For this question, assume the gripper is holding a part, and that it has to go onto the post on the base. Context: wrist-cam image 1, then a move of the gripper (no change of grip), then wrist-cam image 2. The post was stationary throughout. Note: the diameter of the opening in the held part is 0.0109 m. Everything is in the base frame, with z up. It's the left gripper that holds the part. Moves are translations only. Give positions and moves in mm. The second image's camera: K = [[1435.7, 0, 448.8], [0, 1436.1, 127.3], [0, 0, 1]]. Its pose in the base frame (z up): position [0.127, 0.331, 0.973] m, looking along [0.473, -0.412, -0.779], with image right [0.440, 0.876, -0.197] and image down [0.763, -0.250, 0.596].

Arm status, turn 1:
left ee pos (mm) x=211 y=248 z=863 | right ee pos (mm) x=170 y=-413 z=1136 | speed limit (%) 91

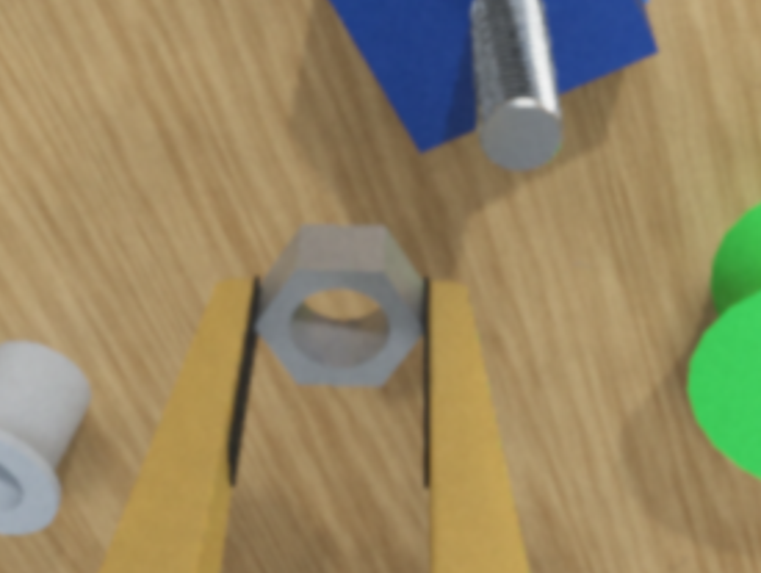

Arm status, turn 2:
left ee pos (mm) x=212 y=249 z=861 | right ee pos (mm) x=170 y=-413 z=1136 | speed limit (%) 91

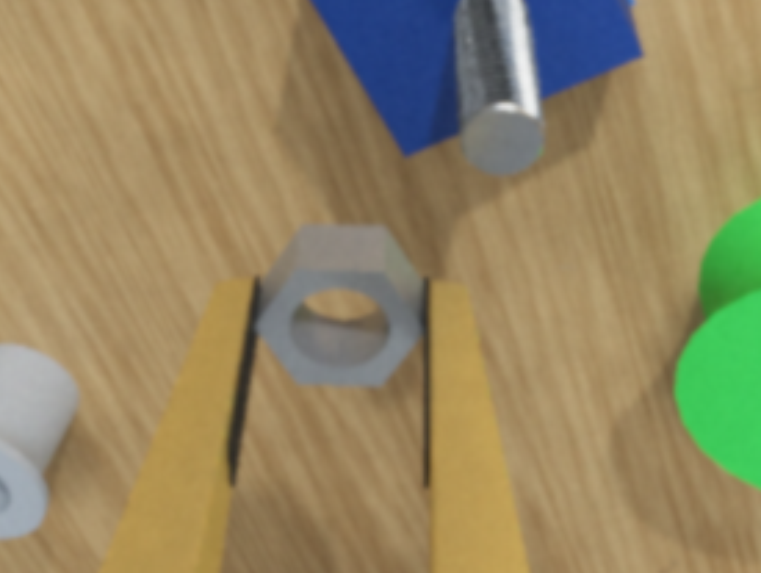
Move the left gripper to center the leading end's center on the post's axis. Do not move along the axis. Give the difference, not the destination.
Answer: x=-3 y=21 z=-5

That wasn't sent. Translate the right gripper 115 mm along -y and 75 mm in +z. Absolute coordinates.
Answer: x=170 y=-528 z=1211
